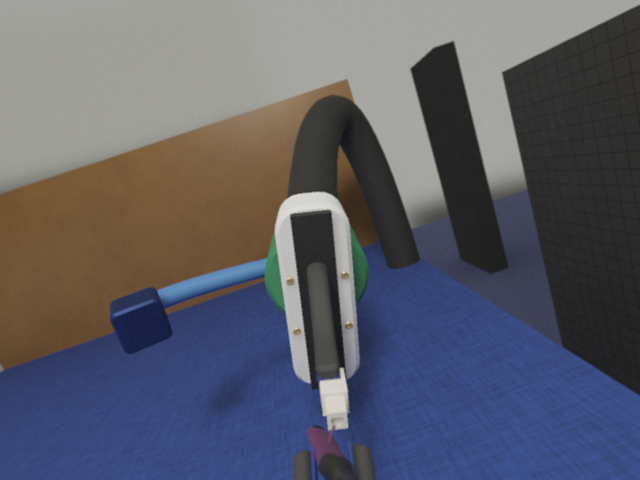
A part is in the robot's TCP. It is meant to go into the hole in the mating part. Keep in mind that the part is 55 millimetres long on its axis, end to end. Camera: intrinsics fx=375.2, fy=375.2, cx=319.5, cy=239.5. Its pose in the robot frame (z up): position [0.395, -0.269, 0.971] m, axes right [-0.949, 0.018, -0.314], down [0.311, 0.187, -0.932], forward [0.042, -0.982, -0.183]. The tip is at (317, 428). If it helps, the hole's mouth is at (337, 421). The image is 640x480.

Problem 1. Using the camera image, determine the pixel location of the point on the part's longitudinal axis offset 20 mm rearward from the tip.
(325, 446)
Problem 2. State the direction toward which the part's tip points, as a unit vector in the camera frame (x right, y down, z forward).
[-0.13, 0.22, 0.97]
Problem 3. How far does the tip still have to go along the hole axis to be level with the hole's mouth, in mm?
2.0 mm
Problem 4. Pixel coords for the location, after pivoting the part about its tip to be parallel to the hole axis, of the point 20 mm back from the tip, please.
(320, 477)
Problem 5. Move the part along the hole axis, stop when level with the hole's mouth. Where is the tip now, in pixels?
(317, 424)
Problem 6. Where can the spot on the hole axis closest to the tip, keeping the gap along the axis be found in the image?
(337, 425)
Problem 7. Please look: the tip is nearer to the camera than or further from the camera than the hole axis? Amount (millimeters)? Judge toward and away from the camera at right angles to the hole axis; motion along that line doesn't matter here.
Further, 0.7 mm
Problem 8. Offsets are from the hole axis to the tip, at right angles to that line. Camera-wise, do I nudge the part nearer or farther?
nearer
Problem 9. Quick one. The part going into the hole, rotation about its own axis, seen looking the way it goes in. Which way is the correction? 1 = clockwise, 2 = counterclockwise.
2
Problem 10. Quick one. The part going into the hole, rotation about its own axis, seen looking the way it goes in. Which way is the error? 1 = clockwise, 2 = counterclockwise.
1
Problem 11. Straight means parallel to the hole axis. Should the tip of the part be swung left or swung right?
It should be swung right.
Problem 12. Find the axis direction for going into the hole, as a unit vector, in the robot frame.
[0.00, -0.99, 0.10]
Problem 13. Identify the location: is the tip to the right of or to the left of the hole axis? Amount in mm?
Left, 7.5 mm
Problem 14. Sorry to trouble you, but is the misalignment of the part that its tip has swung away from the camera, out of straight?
Yes
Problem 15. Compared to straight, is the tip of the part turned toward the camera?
No
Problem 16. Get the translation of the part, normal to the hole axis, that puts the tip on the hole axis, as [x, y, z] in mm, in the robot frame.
[-7.5, -0.1, -1.0]
